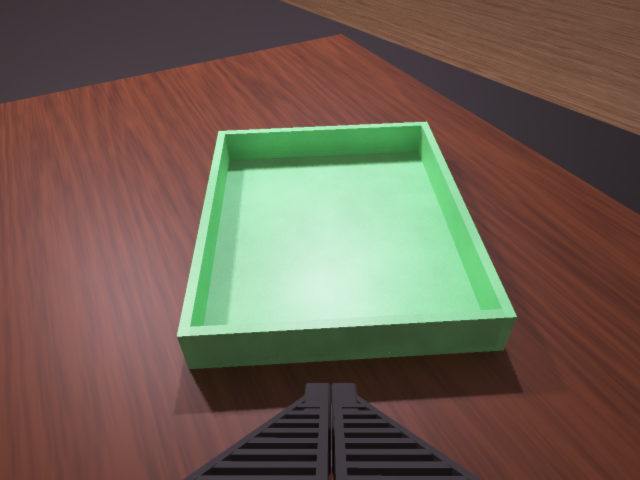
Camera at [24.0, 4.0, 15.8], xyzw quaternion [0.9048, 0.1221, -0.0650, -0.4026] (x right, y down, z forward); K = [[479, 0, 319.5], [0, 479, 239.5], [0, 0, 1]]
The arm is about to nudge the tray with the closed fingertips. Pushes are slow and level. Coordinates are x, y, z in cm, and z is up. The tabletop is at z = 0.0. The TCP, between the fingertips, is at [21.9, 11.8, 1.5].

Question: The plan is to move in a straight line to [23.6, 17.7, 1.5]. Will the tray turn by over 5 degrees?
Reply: Yes
